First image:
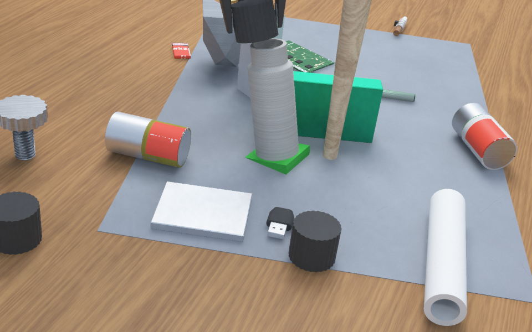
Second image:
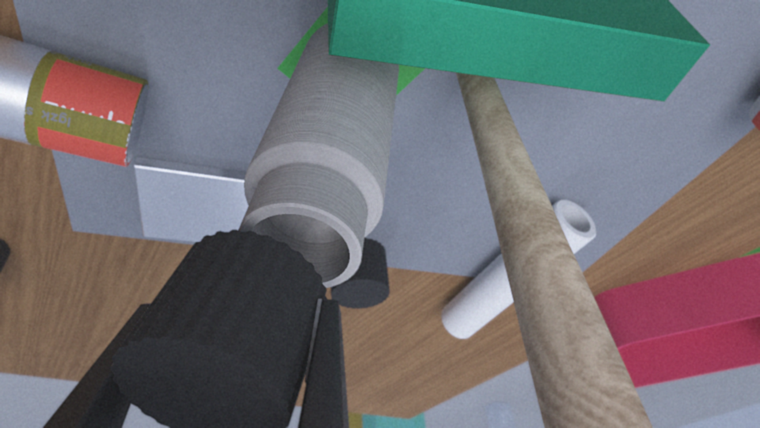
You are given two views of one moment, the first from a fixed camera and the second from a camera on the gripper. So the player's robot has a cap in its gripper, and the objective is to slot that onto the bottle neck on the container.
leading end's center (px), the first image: x=257, y=37
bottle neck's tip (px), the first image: x=268, y=43
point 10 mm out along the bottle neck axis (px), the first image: x=267, y=31
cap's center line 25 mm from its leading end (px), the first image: x=251, y=5
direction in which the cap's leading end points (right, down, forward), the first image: [0.17, 0.92, 0.36]
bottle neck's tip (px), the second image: x=299, y=251
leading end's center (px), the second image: x=256, y=287
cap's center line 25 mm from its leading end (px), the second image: x=207, y=384
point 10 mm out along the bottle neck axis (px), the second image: x=289, y=285
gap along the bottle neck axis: 7 mm
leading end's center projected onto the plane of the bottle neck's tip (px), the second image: x=264, y=262
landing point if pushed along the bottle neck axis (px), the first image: x=258, y=46
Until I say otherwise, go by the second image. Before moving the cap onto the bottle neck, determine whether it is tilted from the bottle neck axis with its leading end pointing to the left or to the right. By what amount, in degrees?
right, 6°
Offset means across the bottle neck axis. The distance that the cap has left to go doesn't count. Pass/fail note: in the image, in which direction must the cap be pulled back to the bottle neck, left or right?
Right
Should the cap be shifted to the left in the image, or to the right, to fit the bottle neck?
It should be shifted to the right.
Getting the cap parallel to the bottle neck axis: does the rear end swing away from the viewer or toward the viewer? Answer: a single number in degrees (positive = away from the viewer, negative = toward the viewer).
4
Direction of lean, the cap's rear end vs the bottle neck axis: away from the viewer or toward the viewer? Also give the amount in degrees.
toward, 4°
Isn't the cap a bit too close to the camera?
No
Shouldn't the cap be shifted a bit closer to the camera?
Yes
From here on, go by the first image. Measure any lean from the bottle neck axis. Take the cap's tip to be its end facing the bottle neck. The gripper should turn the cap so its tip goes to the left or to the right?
So the tip goes to the left.
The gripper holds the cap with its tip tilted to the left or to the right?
The tip is tilted to the right.
